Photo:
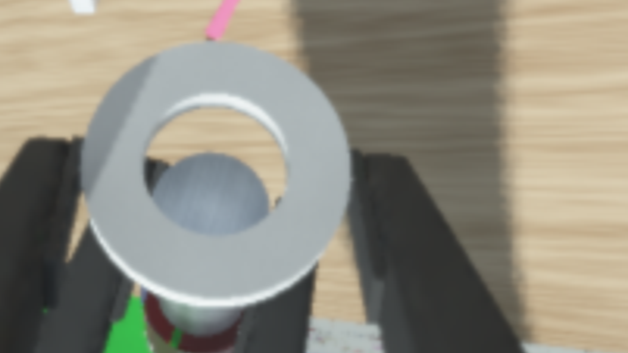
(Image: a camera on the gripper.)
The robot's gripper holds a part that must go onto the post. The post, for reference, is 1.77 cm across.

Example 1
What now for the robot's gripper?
It's lined up and straight, so push it straight on.
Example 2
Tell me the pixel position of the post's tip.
[210, 209]
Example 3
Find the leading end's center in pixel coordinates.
[214, 174]
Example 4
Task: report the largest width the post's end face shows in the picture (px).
121 px
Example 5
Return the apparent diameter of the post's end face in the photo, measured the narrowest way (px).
117 px
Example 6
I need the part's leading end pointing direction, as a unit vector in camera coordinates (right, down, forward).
[0.00, 0.44, 0.90]
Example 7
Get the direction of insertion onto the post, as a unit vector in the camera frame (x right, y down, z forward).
[0.00, 0.43, 0.90]
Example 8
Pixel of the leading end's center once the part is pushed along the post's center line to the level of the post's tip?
[210, 208]
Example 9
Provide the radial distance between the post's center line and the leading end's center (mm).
0 mm
